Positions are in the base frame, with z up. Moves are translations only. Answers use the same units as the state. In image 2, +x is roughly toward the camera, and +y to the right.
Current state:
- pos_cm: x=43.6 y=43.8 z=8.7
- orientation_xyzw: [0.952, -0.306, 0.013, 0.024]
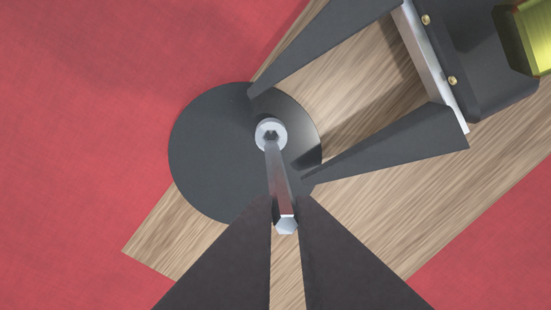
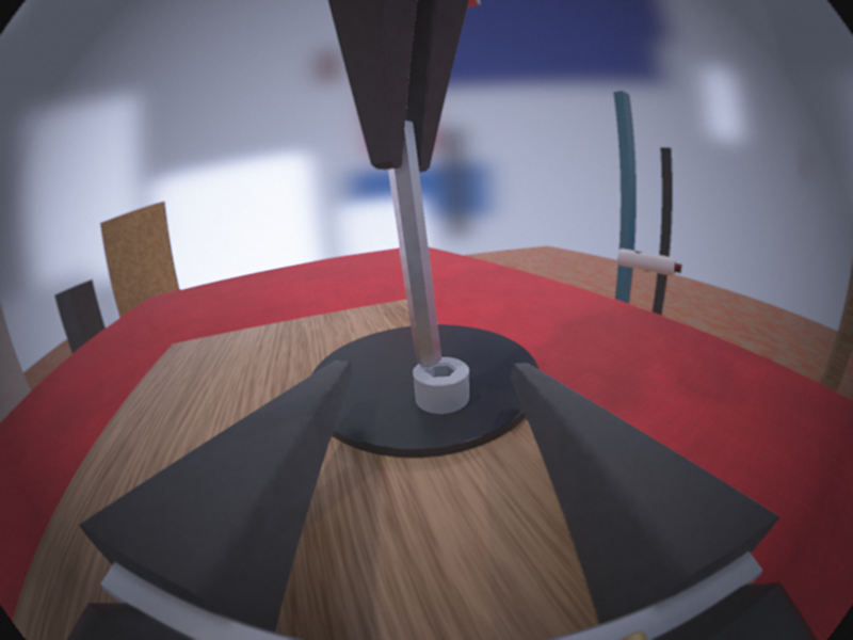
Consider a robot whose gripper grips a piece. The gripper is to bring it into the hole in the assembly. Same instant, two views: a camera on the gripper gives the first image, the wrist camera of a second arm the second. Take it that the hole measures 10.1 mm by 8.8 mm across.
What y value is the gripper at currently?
43.8
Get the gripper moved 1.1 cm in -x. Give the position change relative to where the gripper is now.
x=-1.1 y=0.0 z=0.0
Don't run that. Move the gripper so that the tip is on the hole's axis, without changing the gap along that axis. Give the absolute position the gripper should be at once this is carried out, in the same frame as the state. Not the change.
x=43.9 y=44.2 z=8.7
